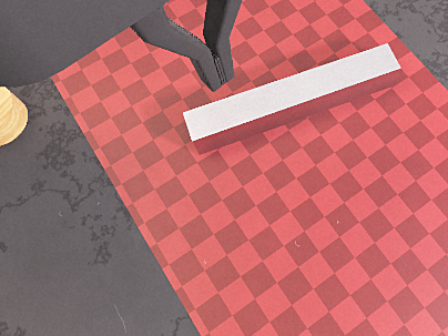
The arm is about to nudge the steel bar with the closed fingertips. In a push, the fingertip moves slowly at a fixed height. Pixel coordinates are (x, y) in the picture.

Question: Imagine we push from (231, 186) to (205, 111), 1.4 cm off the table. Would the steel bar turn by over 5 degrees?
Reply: Yes.
